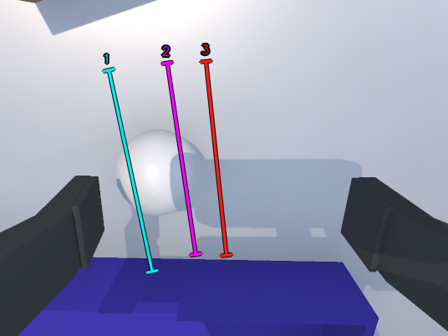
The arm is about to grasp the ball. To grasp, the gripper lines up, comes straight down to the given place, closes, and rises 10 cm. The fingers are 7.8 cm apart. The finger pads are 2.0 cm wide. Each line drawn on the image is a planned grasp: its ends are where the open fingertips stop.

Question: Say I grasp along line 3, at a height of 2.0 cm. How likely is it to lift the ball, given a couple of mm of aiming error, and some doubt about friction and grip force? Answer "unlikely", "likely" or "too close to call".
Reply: unlikely
